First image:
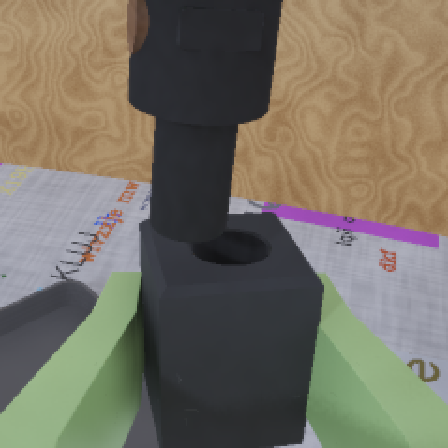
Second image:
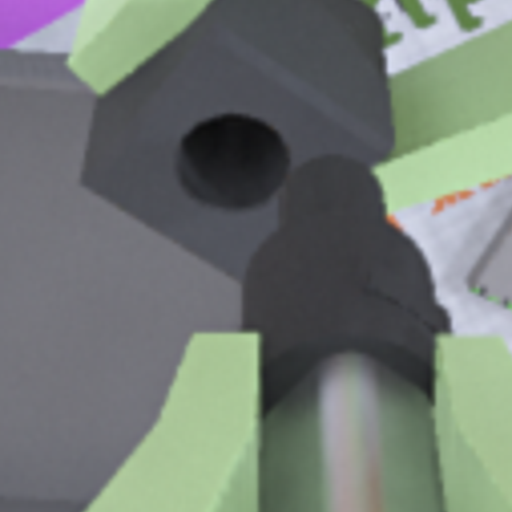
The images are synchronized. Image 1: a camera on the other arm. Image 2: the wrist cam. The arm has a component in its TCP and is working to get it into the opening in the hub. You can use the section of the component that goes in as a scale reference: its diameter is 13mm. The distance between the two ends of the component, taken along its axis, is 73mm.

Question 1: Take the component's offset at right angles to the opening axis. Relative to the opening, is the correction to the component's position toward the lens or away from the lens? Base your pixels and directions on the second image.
Away from the lens
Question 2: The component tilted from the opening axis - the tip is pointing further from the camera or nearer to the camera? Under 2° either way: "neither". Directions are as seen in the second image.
Further
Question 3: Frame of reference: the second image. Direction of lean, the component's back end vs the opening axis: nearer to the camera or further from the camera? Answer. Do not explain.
Nearer
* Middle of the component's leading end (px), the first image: x=187, y=224
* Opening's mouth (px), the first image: x=230, y=245
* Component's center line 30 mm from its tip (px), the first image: x=202, y=50
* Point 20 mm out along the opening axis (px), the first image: x=234, y=144
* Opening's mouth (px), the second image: x=232, y=164
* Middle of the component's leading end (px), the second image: x=332, y=199
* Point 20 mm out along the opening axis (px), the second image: x=228, y=256
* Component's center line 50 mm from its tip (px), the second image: x=347, y=451
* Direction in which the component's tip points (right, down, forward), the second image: [0.03, -0.62, 0.78]
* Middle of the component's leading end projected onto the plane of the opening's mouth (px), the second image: x=331, y=160
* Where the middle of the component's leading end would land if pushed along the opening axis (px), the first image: x=187, y=270
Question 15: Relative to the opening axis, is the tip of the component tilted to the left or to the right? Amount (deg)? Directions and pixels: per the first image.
Left, 4°
